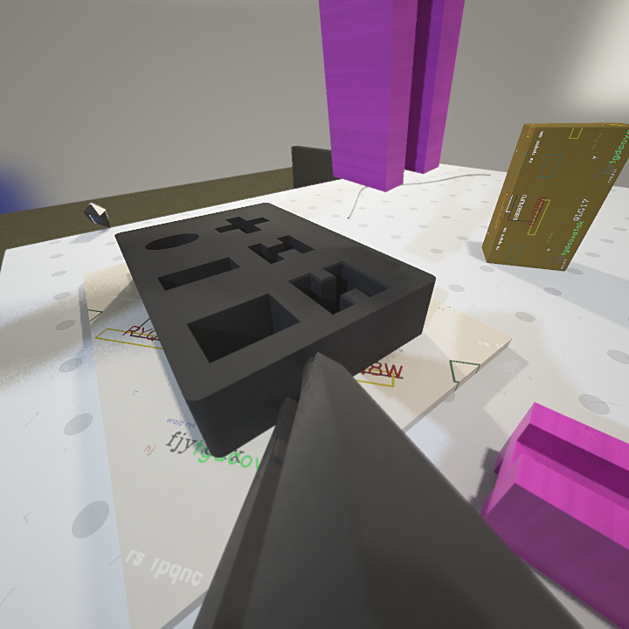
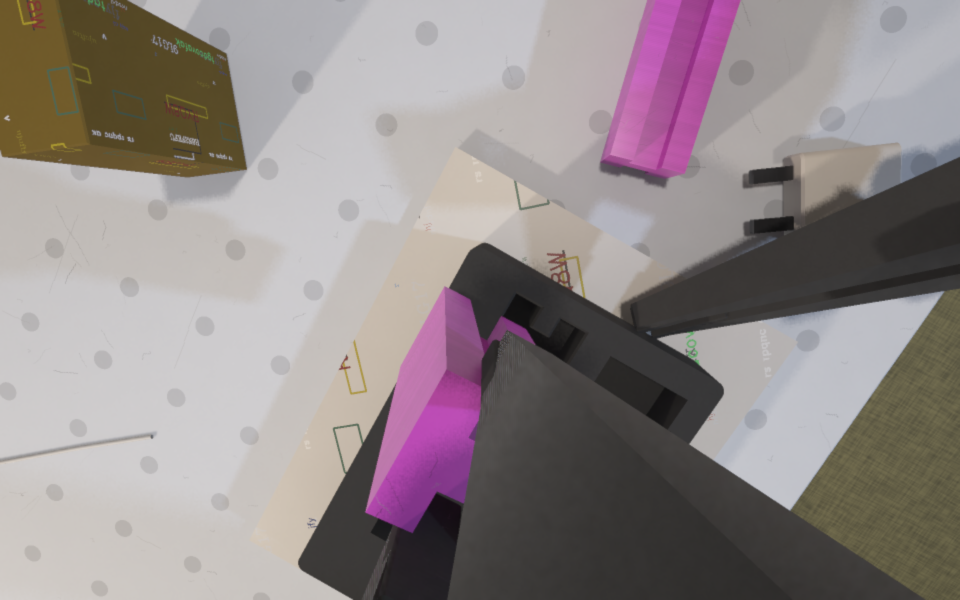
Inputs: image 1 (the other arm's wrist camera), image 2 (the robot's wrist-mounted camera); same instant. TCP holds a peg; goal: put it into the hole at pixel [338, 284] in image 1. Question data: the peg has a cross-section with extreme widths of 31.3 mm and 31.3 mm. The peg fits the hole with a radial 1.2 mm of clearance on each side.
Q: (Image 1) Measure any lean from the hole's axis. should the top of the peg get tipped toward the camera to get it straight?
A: no
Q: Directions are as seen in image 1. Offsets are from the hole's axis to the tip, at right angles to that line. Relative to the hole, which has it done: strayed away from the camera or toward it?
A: away
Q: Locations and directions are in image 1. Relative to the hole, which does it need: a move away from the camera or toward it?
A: toward
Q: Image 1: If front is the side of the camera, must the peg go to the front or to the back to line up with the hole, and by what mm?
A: To the front, 19 mm.
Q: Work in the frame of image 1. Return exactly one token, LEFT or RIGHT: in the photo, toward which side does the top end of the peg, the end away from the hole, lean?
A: LEFT
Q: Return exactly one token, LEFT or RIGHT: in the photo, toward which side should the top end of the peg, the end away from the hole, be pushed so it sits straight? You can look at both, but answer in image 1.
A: RIGHT
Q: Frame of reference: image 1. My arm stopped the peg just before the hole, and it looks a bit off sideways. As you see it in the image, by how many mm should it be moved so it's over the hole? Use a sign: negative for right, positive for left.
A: +17 mm
